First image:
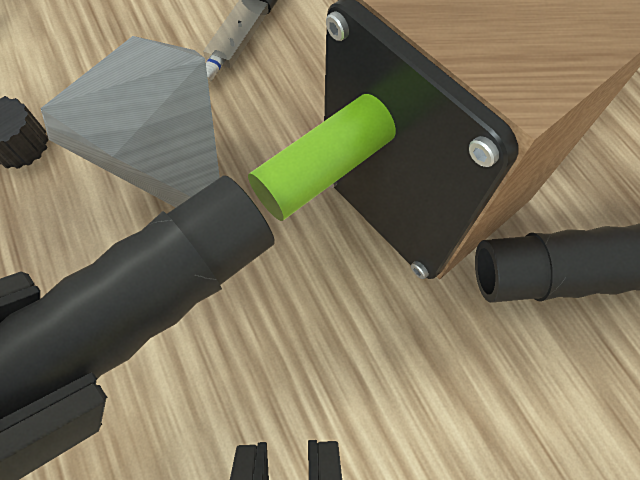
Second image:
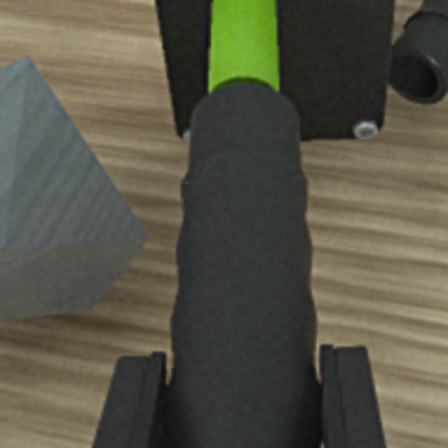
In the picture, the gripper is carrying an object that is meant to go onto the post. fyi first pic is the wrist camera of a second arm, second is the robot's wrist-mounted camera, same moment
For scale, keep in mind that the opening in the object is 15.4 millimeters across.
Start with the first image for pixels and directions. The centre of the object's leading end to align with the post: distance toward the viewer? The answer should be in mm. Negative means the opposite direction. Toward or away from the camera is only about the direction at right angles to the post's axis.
-0.5
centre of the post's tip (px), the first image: (265, 197)
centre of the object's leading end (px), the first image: (248, 210)
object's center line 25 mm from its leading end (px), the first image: (161, 272)
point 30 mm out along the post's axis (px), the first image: (163, 271)
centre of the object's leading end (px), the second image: (245, 120)
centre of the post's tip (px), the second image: (243, 101)
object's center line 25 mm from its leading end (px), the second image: (244, 231)
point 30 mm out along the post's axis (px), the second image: (243, 231)
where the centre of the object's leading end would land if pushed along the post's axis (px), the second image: (245, 100)
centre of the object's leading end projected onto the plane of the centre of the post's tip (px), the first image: (266, 197)
